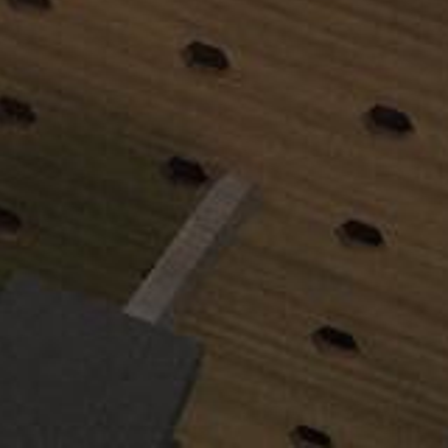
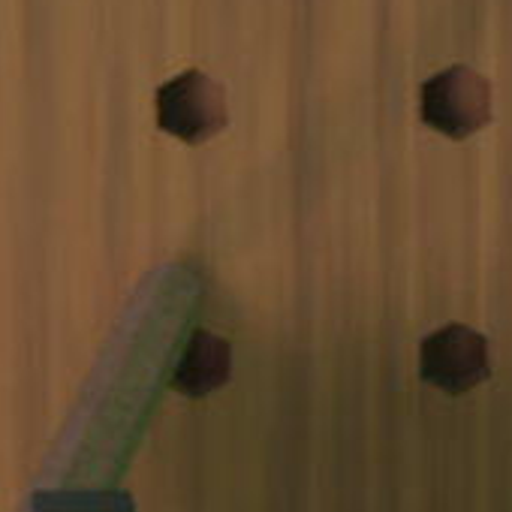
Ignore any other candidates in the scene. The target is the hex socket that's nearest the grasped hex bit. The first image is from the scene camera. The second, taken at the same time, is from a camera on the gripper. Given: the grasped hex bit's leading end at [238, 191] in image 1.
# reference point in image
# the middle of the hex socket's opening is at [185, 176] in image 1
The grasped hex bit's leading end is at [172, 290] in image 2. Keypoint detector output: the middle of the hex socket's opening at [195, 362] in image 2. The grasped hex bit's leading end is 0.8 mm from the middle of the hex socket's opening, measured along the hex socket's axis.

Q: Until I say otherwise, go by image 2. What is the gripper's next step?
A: Swing the grasped hex bit's tail end 18.2 deg right and 2.6 deg to the near side, pivoting on its tip. Move the grasped hex bit 1 mm right and 6 mm to the far side. Then push it straight in.
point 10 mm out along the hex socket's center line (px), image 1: [149, 254]
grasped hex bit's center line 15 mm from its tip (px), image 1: [181, 271]
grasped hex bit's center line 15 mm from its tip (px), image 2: [110, 415]
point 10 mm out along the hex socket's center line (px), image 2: [206, 438]
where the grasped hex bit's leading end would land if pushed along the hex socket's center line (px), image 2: [172, 285]
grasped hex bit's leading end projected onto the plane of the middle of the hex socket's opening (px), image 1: [240, 185]
